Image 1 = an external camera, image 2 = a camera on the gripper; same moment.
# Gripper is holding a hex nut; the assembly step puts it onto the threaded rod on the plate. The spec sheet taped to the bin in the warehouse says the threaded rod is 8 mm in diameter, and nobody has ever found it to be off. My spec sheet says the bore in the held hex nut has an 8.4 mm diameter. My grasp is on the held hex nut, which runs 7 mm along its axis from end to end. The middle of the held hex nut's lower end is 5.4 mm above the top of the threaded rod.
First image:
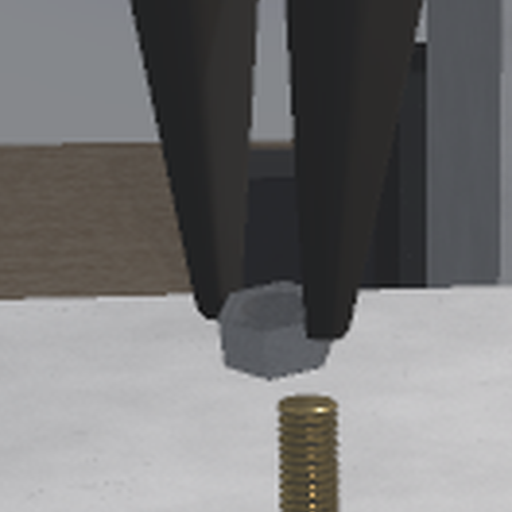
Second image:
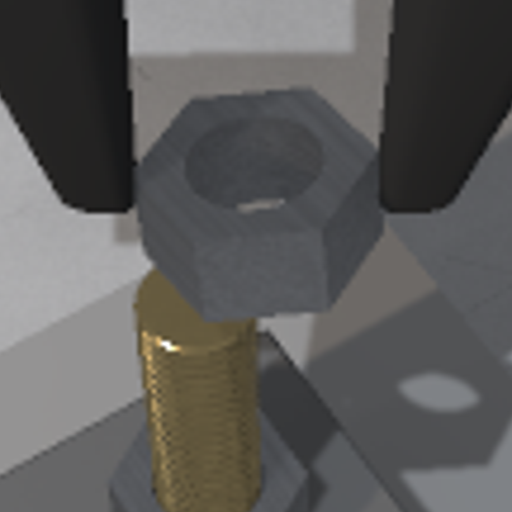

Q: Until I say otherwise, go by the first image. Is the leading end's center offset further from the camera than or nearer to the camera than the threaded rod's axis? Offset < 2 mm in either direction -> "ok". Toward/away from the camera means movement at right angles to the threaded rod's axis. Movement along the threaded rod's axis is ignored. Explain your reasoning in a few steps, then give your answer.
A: The first image: leading end at (279, 354), threaded rod at (307, 402)
The second image: leading end at (264, 247), threaded rod at (195, 300)
Let g be the gap along the axis, d the offset away from the first image's camera, and s the offset to the right in the first image
s ≈ -3.4 mm
In the first image it looks 6.0 mm out along the axis: 0.97 g + 0.26 d = 6.0
In the second image it looks 3.0 mm out along the axis: 0.55 g - 0.64 d - 0.54 s = 3.0
Solving: g = 5.4 mm, d = 2.8 mm
Answer: further
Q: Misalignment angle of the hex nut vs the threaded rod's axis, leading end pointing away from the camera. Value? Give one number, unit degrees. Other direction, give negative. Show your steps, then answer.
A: If it were straight, the hex nut would be seen about 76° from end-on
It's seen about 64° from end-on
Its top leans 76 - 64 = 12° nearer to the camera, so its leading end points further from the camera
Answer: +12
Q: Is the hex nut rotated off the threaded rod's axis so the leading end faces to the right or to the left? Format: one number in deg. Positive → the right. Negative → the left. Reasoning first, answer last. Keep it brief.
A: Leading end at (279, 354)
10 mm back along its center line: (270, 283)
If it were straight, that would be at (277, 277)
The difference has a component of 7.4 px to the left
At about 8.0 px/mm, that's 7.4 / 8.0 = 0.9 mm
Its top leans asin(0.9 / 10) = 5° that way, so its leading end points to the right
Answer: +5
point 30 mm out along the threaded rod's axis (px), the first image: (302, 165)
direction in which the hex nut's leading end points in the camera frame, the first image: [0.06, 0.80, 0.60]
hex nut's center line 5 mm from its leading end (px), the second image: (256, 185)
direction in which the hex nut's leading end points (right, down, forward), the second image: [0.10, 0.62, 0.78]
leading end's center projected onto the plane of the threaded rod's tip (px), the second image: (265, 296)
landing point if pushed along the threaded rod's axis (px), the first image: (280, 396)
